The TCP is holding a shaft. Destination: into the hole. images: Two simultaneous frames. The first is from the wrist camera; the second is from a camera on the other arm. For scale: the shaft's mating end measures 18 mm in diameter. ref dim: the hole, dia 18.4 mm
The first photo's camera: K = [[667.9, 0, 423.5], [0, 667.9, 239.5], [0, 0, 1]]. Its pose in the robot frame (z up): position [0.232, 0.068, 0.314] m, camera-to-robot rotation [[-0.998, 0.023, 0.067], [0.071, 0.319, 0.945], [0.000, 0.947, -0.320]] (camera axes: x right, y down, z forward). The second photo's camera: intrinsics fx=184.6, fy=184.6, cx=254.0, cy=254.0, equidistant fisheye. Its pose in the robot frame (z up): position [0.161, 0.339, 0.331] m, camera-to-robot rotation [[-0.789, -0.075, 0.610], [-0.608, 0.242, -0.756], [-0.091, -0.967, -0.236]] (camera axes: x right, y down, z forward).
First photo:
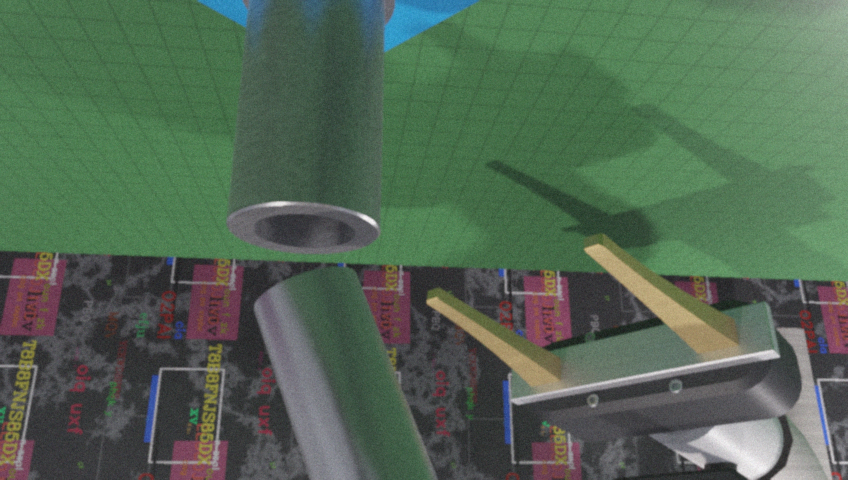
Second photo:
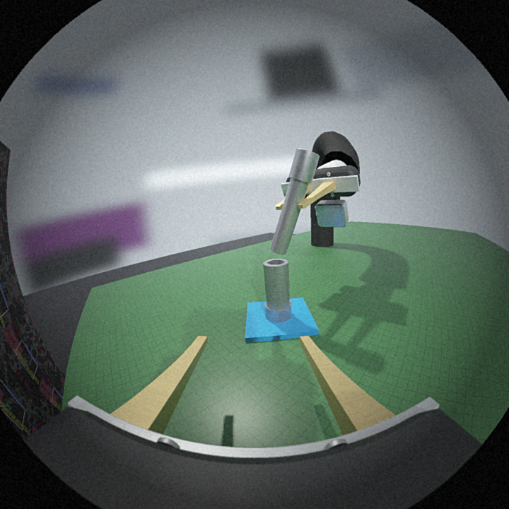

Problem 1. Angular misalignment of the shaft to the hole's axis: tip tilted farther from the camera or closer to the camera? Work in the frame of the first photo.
farther

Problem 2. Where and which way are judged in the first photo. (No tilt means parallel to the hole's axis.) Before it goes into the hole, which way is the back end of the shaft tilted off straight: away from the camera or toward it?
The back end is tilted 8° toward the camera.

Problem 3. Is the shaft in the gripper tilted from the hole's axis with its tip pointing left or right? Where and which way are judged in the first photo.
left

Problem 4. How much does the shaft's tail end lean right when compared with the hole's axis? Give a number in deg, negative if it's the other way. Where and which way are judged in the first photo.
21

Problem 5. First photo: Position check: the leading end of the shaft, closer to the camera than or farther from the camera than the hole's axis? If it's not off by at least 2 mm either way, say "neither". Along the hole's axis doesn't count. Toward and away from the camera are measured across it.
closer

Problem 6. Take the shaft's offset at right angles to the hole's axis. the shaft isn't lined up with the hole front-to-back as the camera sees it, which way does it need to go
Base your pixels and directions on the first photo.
back, away from the camera
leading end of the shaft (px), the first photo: (306, 292)
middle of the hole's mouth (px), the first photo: (304, 232)
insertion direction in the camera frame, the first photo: [0.00, -0.95, 0.32]
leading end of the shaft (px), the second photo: (278, 250)
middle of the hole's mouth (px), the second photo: (275, 262)
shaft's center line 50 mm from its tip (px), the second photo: (292, 205)
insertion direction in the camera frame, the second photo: [0.09, 0.97, 0.24]
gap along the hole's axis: 12.1 mm
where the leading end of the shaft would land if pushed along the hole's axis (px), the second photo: (278, 261)
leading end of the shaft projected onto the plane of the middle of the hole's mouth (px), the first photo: (310, 225)

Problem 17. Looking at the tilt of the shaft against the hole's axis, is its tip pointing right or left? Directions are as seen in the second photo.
left

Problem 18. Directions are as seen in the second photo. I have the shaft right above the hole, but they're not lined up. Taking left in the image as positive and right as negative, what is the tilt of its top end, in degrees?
-20°
